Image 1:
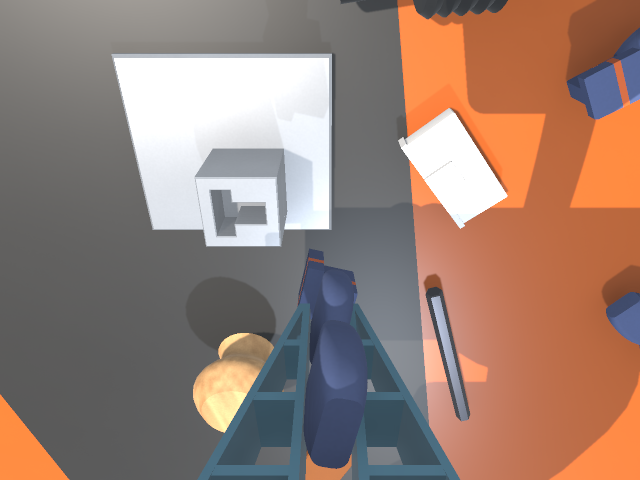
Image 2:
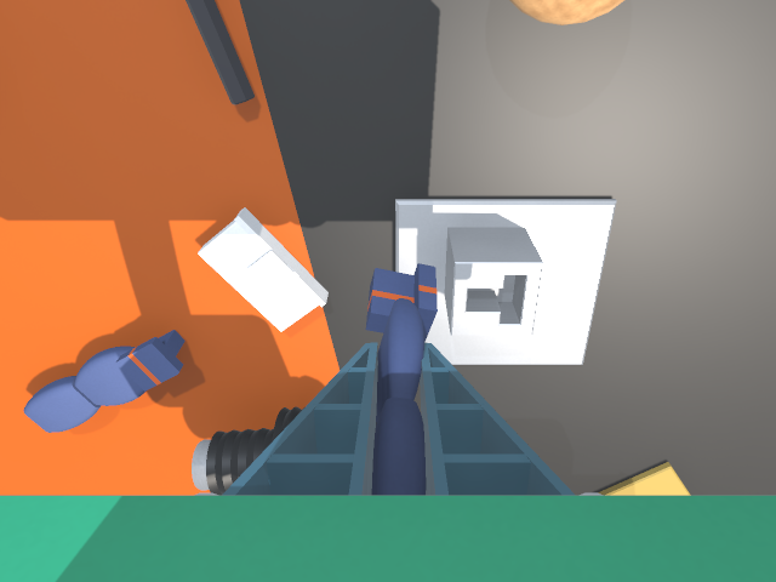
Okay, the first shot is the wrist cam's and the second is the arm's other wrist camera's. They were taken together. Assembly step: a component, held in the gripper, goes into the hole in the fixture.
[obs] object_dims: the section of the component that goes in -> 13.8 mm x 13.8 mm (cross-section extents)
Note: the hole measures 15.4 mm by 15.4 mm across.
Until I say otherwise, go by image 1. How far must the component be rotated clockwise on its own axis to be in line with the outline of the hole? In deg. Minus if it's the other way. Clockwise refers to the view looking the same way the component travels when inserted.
-14

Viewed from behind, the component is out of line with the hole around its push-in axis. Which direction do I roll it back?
Counterclockwise

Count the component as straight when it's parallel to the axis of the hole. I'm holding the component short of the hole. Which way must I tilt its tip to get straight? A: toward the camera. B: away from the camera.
A

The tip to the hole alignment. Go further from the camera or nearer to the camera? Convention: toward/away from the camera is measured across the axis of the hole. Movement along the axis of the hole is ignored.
Nearer

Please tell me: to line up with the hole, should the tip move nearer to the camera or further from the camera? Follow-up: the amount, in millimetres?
Nearer, 7.7 mm
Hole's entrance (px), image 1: [239, 214]
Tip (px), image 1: [327, 274]
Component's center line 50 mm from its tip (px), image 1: [333, 382]
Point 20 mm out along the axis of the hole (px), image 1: [226, 250]
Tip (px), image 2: [400, 281]
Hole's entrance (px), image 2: [495, 300]
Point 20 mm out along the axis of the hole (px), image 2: [508, 342]
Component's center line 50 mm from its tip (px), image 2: [393, 472]
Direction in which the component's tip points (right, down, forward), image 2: [0.03, -0.67, 0.74]
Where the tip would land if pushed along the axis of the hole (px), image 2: [400, 258]
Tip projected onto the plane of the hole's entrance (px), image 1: [327, 250]

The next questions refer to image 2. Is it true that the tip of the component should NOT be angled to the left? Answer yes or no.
no

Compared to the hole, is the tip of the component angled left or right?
Right.
